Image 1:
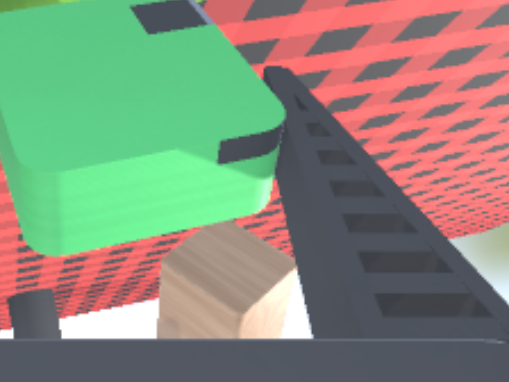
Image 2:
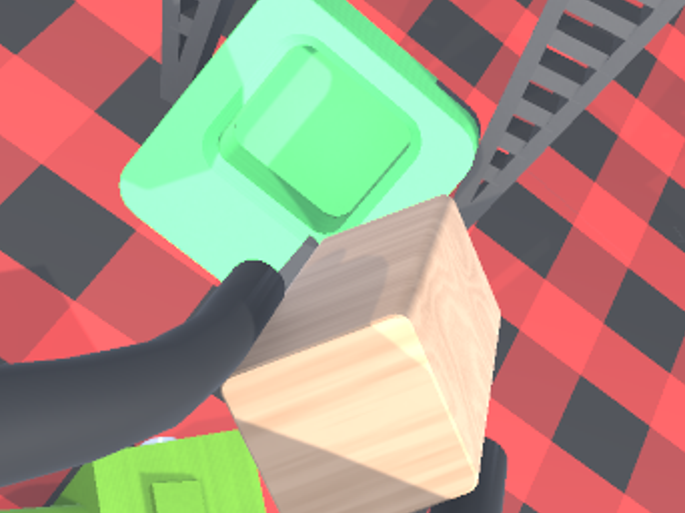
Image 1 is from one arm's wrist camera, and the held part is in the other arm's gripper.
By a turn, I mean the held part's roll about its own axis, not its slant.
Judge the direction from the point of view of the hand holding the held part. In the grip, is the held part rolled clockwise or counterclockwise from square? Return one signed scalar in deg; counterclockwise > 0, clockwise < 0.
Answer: -28

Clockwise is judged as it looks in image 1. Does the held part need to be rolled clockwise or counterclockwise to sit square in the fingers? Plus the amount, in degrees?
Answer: clockwise, 28 degrees

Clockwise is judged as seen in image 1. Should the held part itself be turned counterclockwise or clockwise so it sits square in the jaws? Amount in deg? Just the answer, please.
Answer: clockwise, 28 degrees
